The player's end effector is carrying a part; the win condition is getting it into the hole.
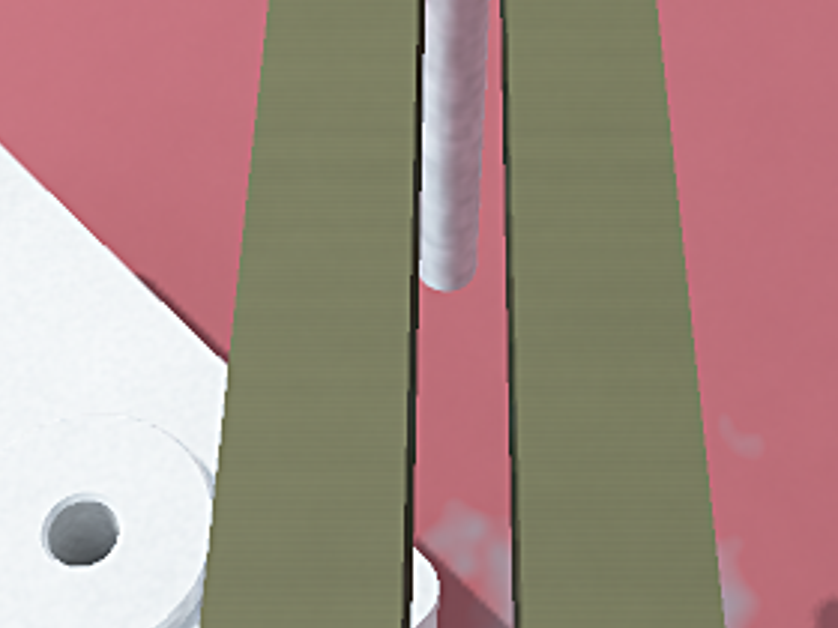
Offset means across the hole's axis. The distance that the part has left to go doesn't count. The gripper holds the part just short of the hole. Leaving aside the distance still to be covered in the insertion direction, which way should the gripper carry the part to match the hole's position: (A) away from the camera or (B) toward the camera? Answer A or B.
B
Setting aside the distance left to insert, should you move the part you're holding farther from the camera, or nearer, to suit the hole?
Nearer
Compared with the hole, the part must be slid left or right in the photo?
Left
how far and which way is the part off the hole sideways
26.8 mm right
